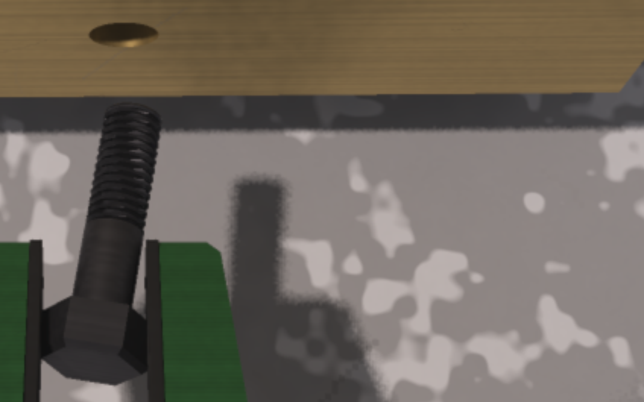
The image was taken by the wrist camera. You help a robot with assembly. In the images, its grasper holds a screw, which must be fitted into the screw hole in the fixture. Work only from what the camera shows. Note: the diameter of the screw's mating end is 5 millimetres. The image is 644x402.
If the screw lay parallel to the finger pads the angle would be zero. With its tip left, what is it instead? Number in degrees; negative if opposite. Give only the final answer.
-9

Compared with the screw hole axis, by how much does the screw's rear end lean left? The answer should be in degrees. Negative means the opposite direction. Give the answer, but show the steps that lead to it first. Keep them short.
Tip at (133, 116)
20 mm back along its center line: (95, 340)
If it were straight, that would be at (136, 356)
The difference has a component of 40.1 px left
At about 12.76 px/mm, that's 40.1 / 12.76 = 3.1 mm
Its rear end leans asin(3.1 / 20) = 9° that way, so its tip points right
=> 9

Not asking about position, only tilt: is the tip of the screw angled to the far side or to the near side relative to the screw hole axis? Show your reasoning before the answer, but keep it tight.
If it were straight, the screw would be seen about 72° from end-on
It's seen about 62° from end-on
Its rear end leans 72 - 62 = 10° to the near side, so its tip points to the far side
=> Far side
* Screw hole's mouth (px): (123, 35)
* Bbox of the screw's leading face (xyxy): [105, 101, 162, 130]
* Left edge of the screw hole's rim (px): (88, 35)
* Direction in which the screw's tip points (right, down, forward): [0.16, -0.83, 0.54]
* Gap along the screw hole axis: 6.9 mm
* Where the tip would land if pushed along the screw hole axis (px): (133, 39)
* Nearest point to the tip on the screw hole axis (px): (124, 112)
